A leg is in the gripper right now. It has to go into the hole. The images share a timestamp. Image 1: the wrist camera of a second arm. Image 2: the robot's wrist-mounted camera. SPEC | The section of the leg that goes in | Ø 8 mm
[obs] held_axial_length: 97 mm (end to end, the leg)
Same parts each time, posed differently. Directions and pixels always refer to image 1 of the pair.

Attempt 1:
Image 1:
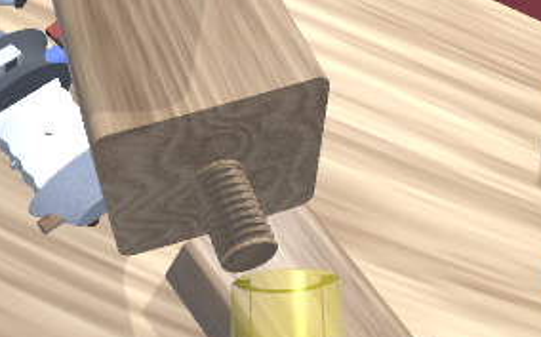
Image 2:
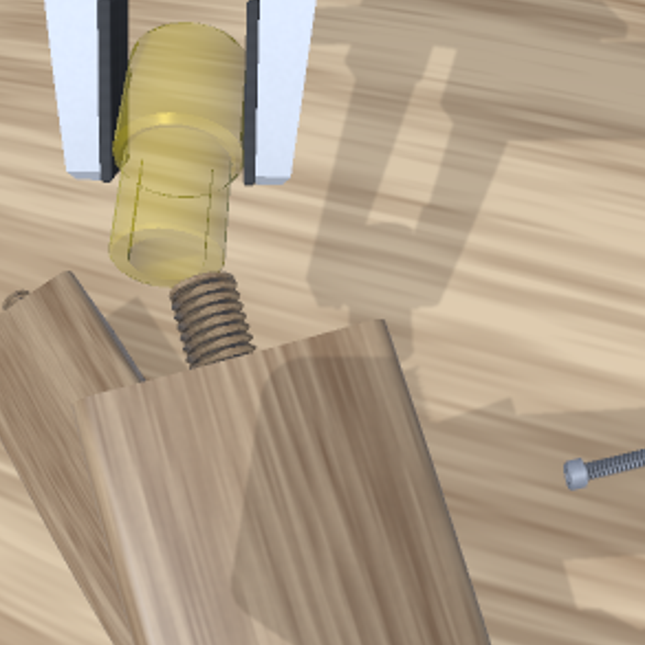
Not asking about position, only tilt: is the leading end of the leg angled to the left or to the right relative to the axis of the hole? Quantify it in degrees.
right, 19°
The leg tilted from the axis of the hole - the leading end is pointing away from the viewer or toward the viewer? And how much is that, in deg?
toward, 10°
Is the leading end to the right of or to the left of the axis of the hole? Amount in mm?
left, 4 mm
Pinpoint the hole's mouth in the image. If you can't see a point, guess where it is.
(285, 281)
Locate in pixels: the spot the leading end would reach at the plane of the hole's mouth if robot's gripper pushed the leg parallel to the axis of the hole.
(250, 282)
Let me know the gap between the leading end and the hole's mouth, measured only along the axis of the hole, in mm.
3 mm

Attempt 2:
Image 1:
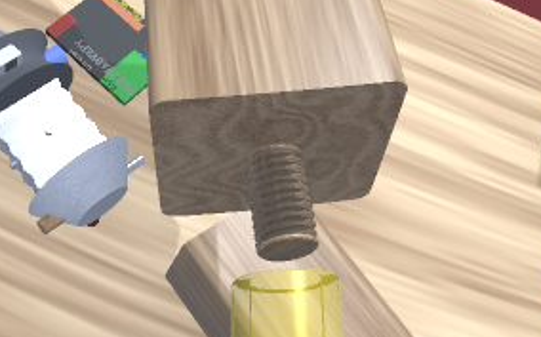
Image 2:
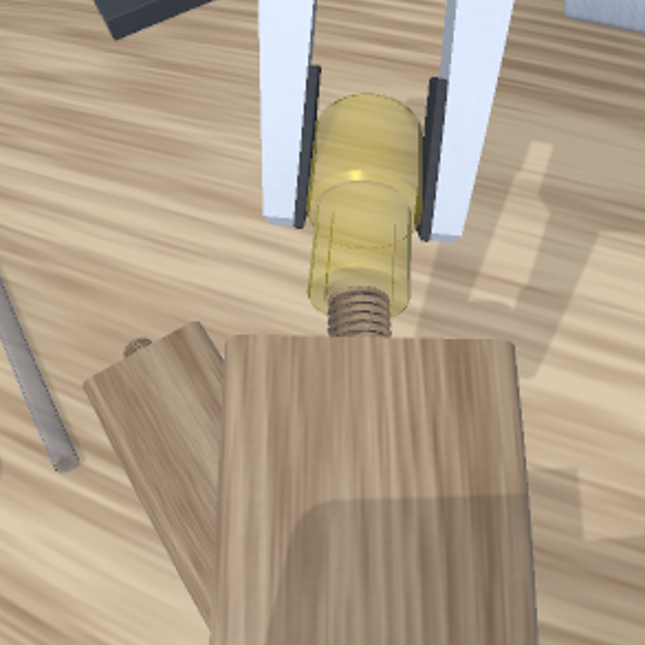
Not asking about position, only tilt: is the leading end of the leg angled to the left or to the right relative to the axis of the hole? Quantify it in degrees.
right, 5°
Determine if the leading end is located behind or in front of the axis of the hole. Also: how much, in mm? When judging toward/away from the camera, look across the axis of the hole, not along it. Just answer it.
in front, 4 mm
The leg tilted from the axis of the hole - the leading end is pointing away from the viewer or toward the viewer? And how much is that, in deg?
toward, 5°
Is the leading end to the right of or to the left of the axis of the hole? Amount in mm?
right, 1 mm
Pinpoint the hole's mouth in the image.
(285, 281)
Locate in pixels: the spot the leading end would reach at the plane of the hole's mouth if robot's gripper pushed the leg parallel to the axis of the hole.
(289, 274)
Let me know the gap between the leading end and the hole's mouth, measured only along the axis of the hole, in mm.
3 mm

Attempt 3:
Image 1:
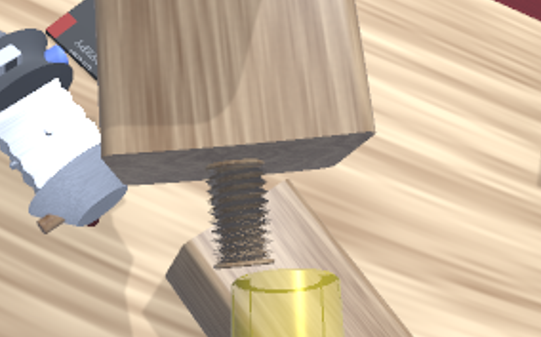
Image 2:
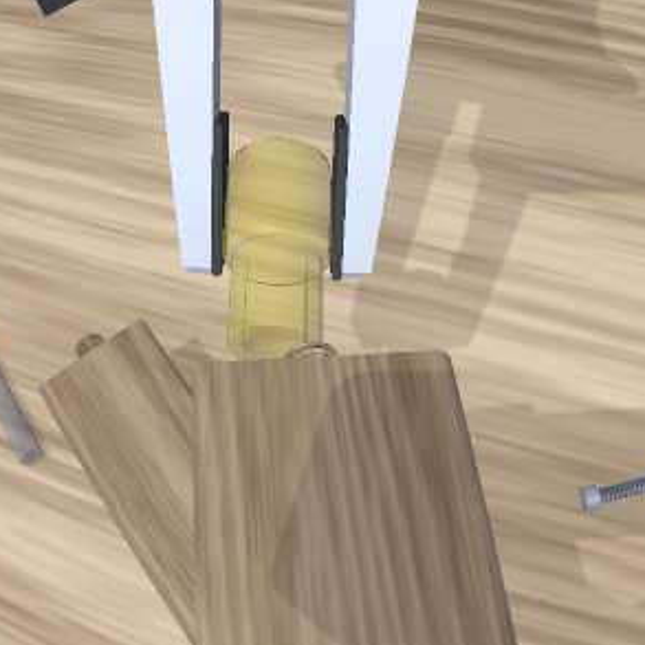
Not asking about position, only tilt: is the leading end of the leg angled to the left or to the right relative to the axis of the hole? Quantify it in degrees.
right, 4°
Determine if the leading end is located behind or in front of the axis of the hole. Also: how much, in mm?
in front, 1 mm
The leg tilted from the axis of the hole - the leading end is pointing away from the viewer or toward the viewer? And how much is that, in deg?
away, 16°
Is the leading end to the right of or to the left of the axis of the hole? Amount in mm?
left, 5 mm
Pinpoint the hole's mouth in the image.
(285, 281)
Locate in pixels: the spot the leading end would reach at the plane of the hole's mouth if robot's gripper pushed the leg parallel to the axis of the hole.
(244, 281)
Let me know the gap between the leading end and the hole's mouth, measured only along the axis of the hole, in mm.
2 mm

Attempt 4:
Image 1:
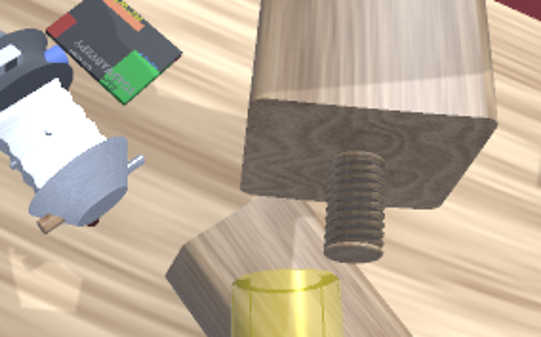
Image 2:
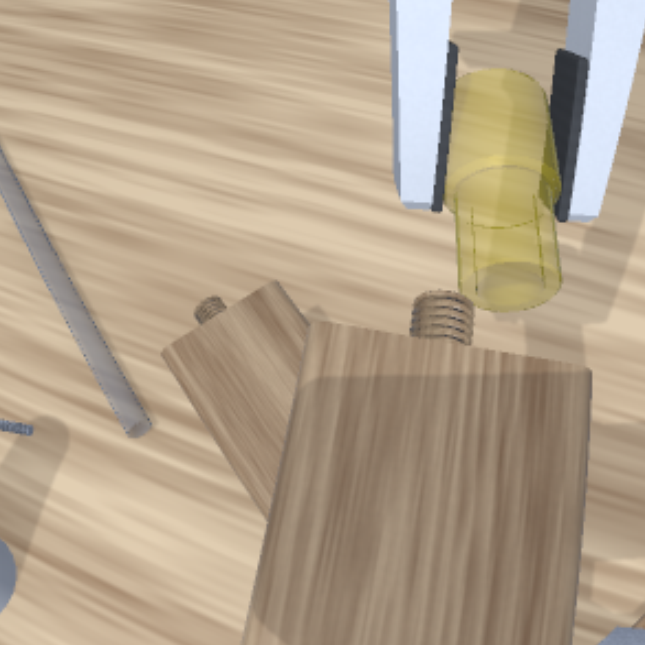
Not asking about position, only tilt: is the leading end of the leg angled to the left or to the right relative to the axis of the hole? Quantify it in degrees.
left, 7°
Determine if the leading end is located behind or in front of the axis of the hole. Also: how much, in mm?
behind, 1 mm
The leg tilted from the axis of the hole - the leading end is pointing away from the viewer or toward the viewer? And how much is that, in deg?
toward, 2°
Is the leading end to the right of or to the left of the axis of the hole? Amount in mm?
right, 9 mm
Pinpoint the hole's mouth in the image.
(285, 281)
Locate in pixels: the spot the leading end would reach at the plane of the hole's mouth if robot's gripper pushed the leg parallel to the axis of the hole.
(355, 278)
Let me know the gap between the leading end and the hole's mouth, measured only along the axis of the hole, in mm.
3 mm

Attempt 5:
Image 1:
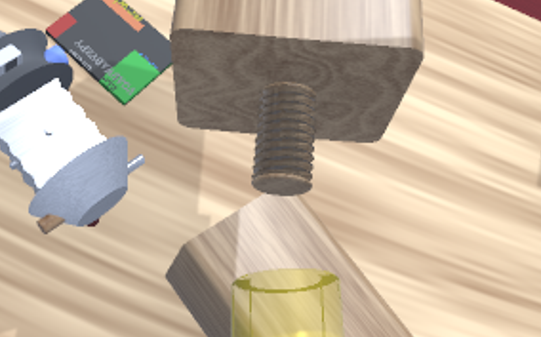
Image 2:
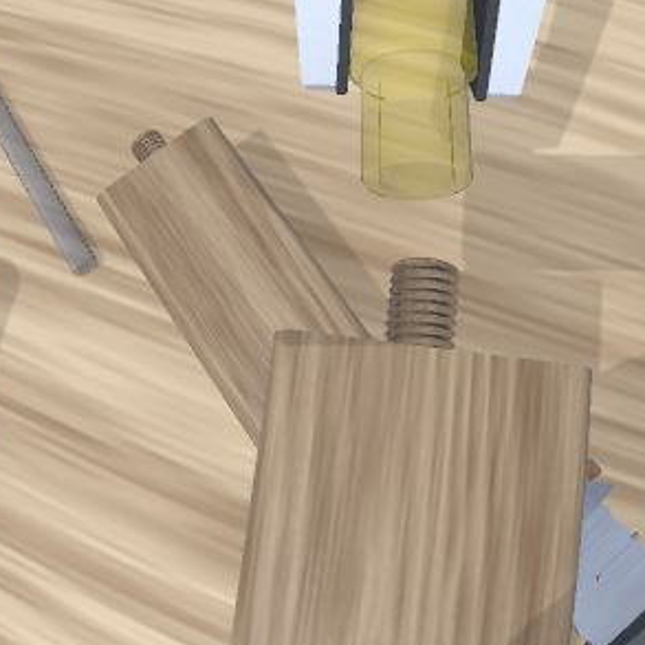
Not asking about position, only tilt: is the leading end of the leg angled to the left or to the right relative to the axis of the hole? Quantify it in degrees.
left, 7°
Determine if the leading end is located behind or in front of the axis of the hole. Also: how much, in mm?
in front, 3 mm
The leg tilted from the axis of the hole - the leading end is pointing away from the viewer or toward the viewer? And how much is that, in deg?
away, 3°
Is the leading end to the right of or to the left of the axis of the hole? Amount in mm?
0 mm
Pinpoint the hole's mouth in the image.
(285, 281)
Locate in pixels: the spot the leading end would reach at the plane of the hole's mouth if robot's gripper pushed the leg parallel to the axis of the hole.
(285, 275)
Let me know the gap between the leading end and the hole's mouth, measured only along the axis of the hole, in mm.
12 mm
